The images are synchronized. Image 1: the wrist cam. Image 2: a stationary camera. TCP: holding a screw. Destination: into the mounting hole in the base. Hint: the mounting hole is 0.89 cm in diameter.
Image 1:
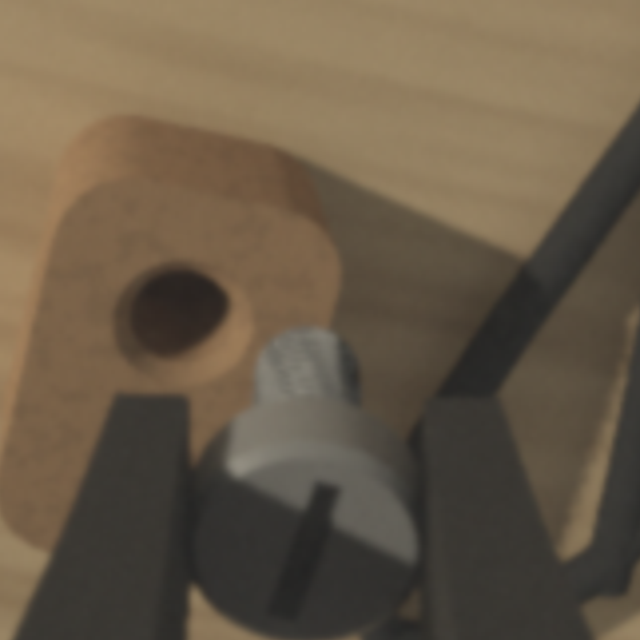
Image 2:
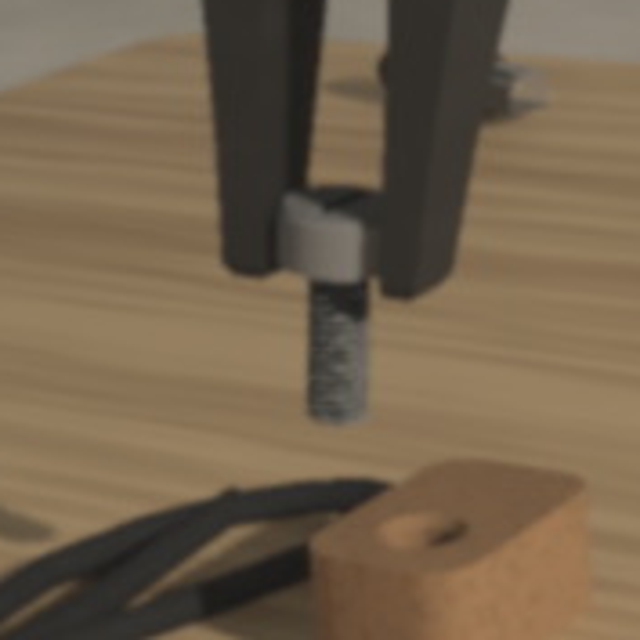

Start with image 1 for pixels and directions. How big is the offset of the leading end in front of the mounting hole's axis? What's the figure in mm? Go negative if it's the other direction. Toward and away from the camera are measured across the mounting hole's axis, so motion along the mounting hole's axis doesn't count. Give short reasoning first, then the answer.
Image 1: leading end at [307, 371], mounting hole at [182, 323]
Image 2: leading end at [337, 414], mounting hole at [421, 530]
Let g be the gap along the axis, d the offset away from image 1's camera, and s the offset to the right in image 1
s ≈ 9.1 mm
In image 1 it looks 4.6 mm out along the axis: 0.43 g + 0.9 d - 0.06 s = 4.6
In image 2 it looks 15.2 mm out along the axis: 0.93 g + 0.36 d + 0.07 s = 15.2
Solving: g = 16.5 mm, d = -2.2 mm
Final answer: 2.2
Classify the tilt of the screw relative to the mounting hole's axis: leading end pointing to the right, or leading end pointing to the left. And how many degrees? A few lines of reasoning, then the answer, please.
Leading end at [307, 371]
20 mm back along its center line: [306, 497]
If it were straight, that would be at [341, 505]
The difference has a component of 33.7 px to the left
At about 15.37 px/mm, that's 33.7 / 15.37 = 2.2 mm
Its rear end leans asin(2.2 / 20) = 6° that way, so its leading end points to the right
Final answer: 6° right
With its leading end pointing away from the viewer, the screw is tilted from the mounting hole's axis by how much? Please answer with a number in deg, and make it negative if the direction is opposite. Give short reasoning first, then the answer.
Leading end at [307, 371]
20 mm back along its center line: [306, 497]
If it were straight, that would be at [341, 505]
The difference has a component of 12.4 px toward the viewer
At about 12.69 px/mm, that's 12.4 / 12.69 = 1.0 mm
Its rear end leans asin(1.0 / 20) = 3° that way, so its leading end points away from the viewer
Final answer: 3
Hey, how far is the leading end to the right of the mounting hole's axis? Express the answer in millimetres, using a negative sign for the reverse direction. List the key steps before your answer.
Leading end at [307, 371], mounting hole at [182, 323]
Gap along the axis ≈ 16.4 mm
Pushed straight in, it lands at [285, 284]
Its miss has a component of 108.5 px to the right
Scale that way ≈ 11.89 px/mm
Offset = 108.5 / 11.89 = 9.1 mm
Final answer: 9.1
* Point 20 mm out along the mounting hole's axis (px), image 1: [195, 436]
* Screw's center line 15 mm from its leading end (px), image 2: [339, 299]
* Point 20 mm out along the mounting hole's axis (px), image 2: [410, 380]
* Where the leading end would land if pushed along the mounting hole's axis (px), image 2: [348, 537]
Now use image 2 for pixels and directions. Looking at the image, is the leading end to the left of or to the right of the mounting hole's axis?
Left
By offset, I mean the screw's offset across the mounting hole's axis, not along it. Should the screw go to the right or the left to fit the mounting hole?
It should go to the right.
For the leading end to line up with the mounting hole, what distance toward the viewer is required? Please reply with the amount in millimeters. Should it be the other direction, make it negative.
-0.1
